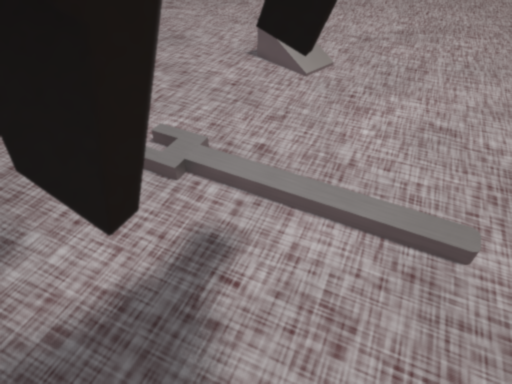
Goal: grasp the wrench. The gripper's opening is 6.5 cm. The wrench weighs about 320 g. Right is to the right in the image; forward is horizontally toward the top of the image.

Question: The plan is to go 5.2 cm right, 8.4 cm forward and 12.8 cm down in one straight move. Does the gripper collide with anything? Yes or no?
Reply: Yes
